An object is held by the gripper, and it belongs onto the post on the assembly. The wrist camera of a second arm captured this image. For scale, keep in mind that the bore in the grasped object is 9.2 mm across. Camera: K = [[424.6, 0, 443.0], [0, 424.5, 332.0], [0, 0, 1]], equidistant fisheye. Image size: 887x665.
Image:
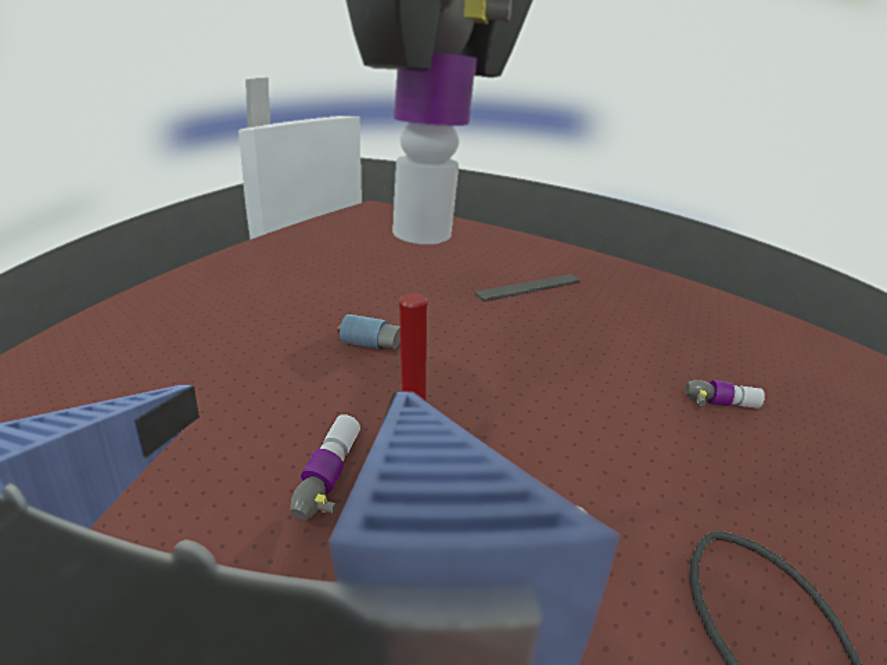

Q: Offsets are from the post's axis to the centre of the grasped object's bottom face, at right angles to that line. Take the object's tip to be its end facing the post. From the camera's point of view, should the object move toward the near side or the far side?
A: Toward the far side.
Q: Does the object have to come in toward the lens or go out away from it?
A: out
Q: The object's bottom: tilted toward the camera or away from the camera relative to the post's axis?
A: Away
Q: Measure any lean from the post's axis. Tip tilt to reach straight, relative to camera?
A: 4° toward the camera.
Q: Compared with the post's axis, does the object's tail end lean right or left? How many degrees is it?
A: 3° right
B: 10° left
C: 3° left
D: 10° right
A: A
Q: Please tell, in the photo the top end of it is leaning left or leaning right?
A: right
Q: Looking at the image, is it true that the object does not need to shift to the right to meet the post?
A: Yes
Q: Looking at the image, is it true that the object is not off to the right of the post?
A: No
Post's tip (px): (413, 298)
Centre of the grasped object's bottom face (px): (421, 233)
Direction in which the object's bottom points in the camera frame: [-0.09, 0.82, 0.57]
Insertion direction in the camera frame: [-0.03, 0.85, 0.52]
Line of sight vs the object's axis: 68°
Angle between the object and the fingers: 0°
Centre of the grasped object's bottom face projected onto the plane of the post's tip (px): (421, 302)
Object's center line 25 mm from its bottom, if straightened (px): (423, 143)
